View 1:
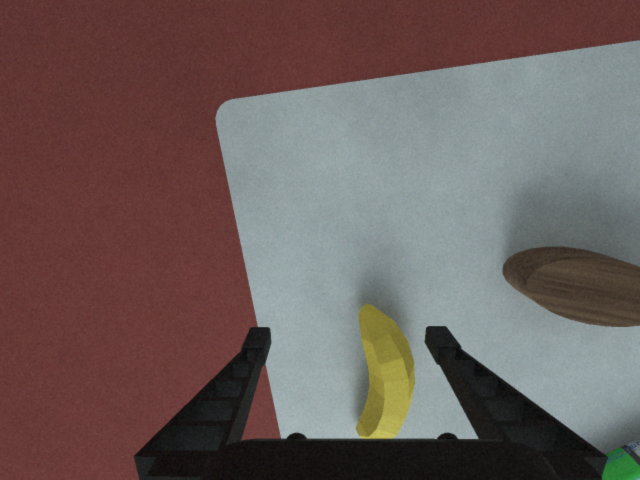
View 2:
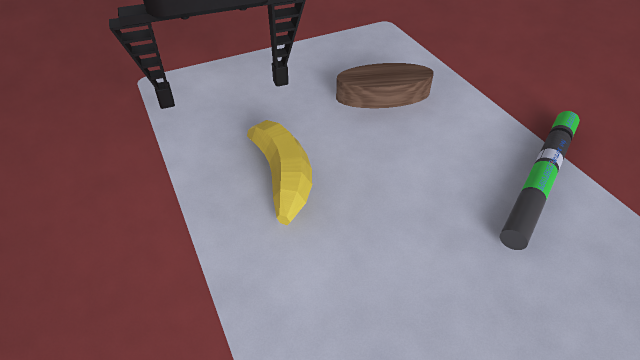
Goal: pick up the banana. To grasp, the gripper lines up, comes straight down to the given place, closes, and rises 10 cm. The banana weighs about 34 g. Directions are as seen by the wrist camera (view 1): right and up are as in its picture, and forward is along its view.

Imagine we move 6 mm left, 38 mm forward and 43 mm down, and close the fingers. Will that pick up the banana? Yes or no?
No

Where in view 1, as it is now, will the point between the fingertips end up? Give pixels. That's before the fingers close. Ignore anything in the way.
(331, 386)
